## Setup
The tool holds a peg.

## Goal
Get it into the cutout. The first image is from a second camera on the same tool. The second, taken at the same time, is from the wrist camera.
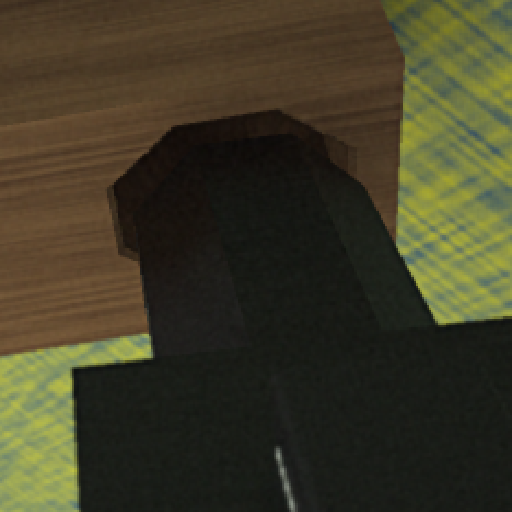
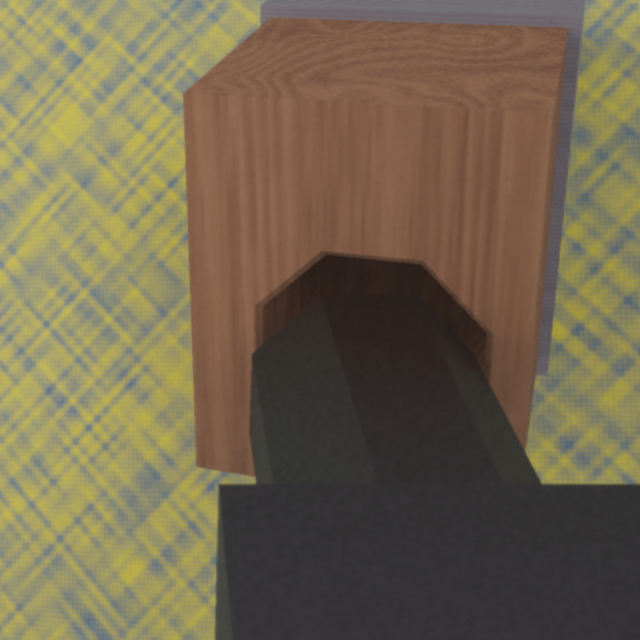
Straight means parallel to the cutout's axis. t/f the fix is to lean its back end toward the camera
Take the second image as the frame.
false
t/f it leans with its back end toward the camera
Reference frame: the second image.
true
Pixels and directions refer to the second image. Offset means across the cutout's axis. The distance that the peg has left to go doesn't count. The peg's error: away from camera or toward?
Away from the camera.
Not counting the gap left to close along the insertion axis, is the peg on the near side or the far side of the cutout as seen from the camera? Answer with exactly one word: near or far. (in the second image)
far
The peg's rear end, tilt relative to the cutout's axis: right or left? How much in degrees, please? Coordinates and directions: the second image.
right, 19°
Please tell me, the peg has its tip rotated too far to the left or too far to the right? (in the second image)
Too far to the left.
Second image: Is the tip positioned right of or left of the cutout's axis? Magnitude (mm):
right, 0.4 mm
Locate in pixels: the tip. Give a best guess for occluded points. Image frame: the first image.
[251, 241]
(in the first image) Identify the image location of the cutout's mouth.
[233, 203]
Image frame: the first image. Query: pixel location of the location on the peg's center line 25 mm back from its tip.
[283, 340]
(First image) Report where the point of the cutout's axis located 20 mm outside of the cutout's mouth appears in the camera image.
[260, 311]
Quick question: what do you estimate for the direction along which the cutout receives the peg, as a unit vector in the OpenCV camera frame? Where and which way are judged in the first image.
[-0.07, -0.67, 0.74]
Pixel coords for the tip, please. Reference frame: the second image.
[359, 393]
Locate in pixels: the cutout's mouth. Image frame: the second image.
[368, 362]
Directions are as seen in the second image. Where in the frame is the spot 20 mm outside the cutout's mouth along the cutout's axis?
[342, 428]
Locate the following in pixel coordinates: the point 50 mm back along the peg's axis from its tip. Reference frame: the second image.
[431, 617]
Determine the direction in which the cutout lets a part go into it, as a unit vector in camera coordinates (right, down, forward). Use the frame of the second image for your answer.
[0.34, -0.38, 0.86]
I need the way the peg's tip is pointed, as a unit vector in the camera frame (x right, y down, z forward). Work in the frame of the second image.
[0.00, -0.38, 0.92]
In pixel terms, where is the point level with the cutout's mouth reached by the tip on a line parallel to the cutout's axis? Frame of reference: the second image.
[369, 369]
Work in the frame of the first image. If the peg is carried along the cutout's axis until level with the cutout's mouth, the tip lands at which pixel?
[241, 201]
